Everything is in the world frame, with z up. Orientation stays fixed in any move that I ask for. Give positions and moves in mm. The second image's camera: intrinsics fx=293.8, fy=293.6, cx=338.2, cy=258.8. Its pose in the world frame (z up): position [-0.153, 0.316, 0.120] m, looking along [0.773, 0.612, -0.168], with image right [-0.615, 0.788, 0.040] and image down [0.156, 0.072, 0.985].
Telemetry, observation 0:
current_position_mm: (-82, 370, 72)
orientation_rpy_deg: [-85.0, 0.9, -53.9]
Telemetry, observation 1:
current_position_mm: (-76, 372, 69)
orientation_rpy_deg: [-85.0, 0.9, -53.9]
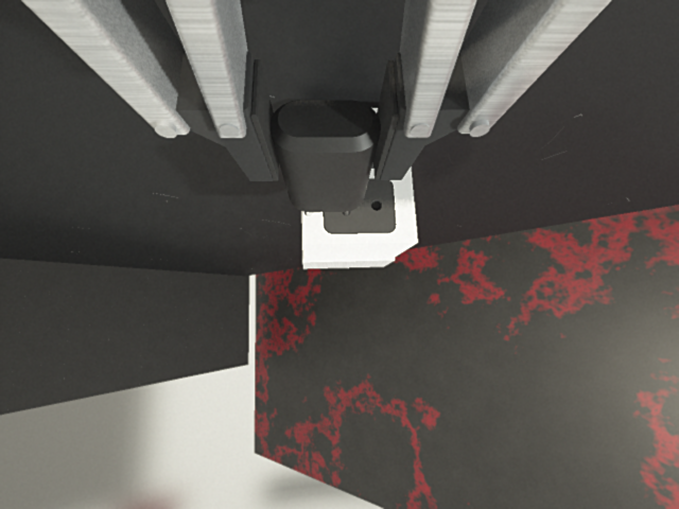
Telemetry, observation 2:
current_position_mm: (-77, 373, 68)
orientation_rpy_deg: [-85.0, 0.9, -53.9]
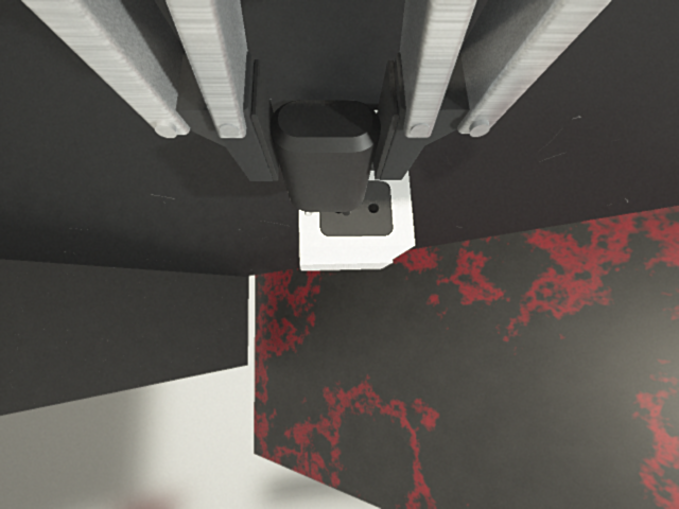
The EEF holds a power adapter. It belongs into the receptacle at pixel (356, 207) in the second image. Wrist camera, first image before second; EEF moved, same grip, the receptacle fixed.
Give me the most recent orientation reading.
[-85.0, 0.9, -53.9]

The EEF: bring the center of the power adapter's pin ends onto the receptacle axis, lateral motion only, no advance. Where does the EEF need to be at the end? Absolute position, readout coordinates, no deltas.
(-86, 387, 63)
